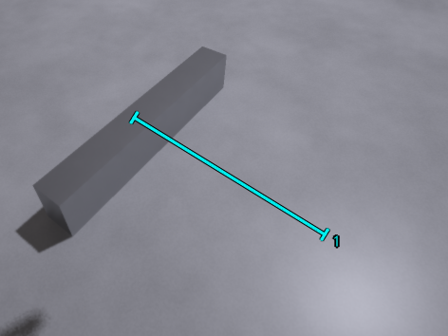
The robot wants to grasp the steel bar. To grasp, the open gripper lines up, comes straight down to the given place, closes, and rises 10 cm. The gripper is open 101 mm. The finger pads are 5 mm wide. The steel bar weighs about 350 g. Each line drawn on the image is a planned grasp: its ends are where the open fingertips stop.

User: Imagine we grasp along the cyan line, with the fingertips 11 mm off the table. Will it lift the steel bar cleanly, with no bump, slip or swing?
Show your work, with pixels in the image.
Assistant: Open fingertips: (134, 117) and (324, 234)
Way in: clear.
The fingers overlap it by 13 mm from their tips.
Width at the pads: 16 mm
Once gripped, the pads press on it head-on.
Weight: about 350 g
Center of mass: (147, 126), 1 mm horizontally from the middle of where it's gripped
The pads can hold that.
Answer: Yes.
